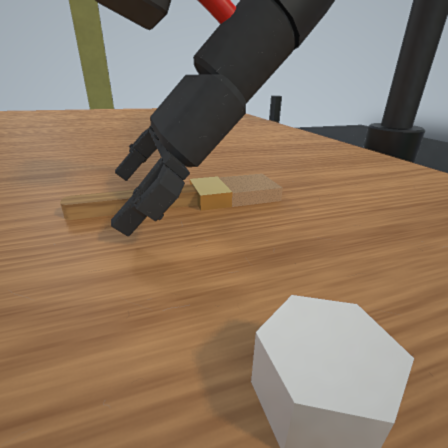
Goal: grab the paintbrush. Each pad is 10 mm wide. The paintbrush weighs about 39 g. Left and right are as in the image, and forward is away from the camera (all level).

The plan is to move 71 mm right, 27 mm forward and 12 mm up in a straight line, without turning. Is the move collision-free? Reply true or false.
true
